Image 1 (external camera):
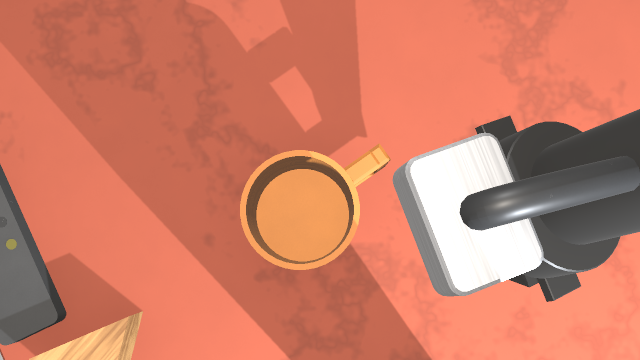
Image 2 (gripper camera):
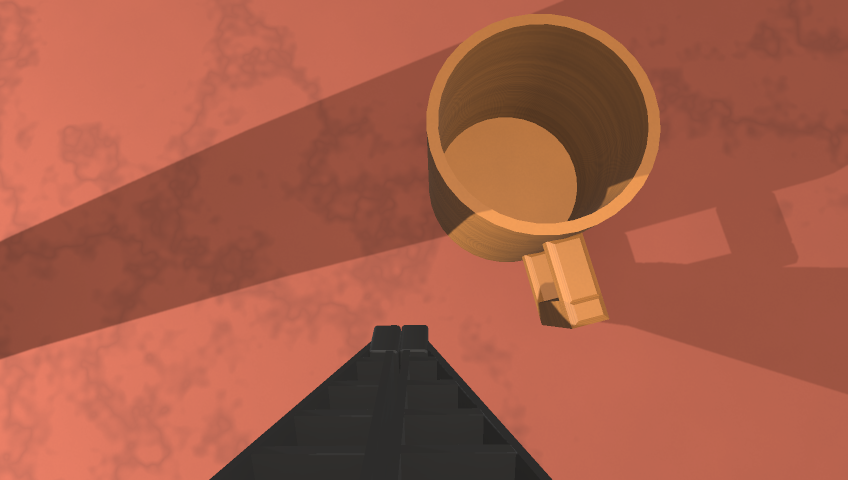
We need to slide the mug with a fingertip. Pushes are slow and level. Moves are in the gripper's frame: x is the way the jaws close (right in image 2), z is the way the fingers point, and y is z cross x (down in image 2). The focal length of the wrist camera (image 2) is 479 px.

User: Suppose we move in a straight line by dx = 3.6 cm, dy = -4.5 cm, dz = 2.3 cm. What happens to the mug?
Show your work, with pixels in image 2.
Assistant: The push goes from [402, 353] to [513, 191].
In image 2, it goes mostly up.
The center of mass is at [522, 179]. Projected to the push's height, it's at [538, 154].
The push's line passes through the center of mass.
Pushing up, through the center of mass, slides it with almost no turn.
Answer: It slides along with almost no turn.

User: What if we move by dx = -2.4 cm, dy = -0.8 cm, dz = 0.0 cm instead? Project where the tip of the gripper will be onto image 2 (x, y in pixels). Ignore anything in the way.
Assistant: [321, 331]

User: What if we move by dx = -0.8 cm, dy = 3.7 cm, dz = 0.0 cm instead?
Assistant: [382, 451]

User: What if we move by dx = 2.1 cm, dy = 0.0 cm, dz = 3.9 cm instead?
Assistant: [461, 298]

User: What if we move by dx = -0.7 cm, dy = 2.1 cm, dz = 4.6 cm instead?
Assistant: [392, 338]

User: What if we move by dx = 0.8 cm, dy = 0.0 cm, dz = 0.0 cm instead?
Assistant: [426, 353]

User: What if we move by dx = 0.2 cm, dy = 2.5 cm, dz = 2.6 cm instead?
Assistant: [414, 374]

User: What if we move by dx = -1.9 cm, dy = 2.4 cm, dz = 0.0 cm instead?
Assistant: [347, 420]
